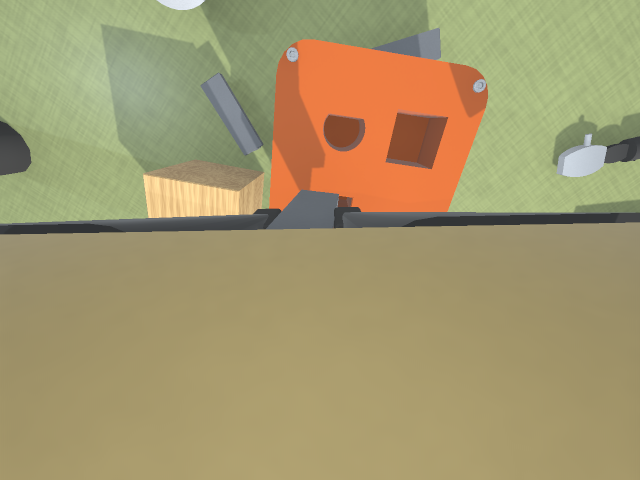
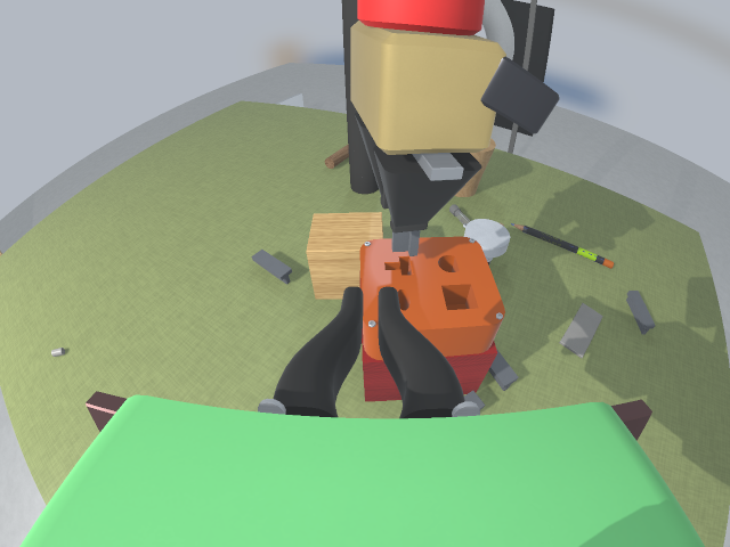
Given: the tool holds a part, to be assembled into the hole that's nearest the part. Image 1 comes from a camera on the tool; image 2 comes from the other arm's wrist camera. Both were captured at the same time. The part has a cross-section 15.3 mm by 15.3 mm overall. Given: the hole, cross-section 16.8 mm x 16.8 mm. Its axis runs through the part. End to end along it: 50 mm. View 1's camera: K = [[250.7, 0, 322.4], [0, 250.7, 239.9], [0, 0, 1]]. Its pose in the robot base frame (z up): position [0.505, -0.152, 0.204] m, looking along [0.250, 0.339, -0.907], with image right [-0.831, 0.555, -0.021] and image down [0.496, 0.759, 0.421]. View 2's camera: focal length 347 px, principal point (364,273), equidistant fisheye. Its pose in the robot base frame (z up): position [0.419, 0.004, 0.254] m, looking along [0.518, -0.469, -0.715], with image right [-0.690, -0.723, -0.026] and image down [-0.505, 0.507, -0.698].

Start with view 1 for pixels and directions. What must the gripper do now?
Tilt the part's back end 5° right, pivoting on its tip. Twist it 3° clockwise, as seen from its back end. Move the part 5.2 mm right and 4.3 mm away from the camera. Then slide it straight in.
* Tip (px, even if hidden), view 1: (318,209)
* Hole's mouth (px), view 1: (330,213)
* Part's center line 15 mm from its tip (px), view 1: (313,220)
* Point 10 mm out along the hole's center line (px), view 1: (330,220)
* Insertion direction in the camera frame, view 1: [0.02, -0.42, 0.91]
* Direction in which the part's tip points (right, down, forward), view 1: [0.10, -0.38, 0.92]
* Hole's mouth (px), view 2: (398,265)
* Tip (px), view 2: (403,249)
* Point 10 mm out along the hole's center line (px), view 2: (398,254)
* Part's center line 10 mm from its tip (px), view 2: (404,237)
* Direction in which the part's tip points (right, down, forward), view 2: [0.00, 0.76, 0.65]
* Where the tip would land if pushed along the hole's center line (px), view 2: (402,259)
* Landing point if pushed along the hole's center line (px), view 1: (319,203)
